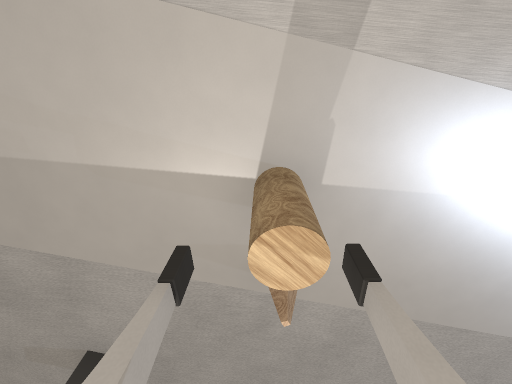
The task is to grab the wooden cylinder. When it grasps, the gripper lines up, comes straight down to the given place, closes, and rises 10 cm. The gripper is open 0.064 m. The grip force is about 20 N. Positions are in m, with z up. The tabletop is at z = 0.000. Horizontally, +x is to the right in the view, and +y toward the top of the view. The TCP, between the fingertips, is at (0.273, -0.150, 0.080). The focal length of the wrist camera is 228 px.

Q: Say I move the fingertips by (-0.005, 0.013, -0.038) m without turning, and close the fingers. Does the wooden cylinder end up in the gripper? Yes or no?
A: No

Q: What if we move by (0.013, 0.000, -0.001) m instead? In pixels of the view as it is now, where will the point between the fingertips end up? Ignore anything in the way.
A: (296, 255)

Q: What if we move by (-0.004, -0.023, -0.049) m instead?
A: (259, 234)

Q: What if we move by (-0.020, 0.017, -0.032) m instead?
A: (228, 189)

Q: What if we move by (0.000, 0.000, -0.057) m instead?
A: (265, 197)

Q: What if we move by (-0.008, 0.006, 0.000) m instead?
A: (246, 243)

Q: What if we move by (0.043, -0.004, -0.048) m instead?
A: (334, 210)

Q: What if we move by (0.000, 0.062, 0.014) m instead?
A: (272, 103)
